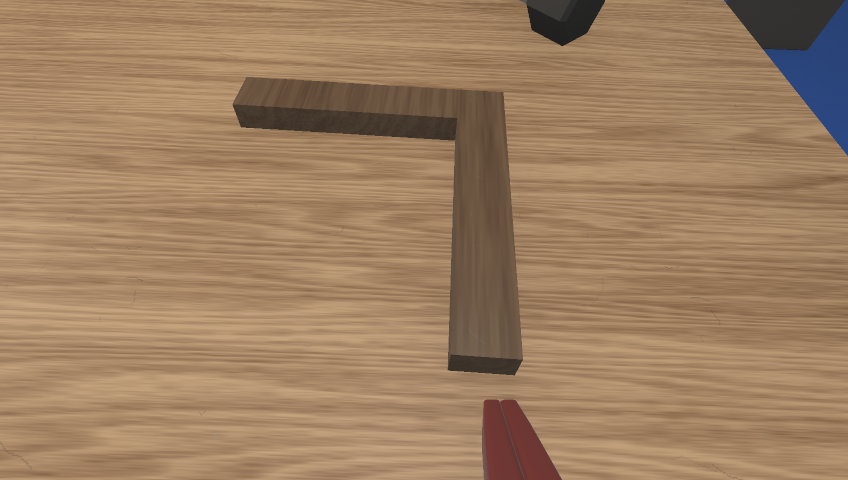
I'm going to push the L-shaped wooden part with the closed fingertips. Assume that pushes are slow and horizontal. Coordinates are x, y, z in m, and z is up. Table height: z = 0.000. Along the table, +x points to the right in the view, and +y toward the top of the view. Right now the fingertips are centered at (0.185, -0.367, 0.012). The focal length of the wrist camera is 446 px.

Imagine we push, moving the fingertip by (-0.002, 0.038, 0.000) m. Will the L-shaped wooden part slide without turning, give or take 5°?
Yes

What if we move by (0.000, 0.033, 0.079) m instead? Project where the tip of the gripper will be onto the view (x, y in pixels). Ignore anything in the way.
(536, 186)

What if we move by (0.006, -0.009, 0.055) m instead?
(564, 385)
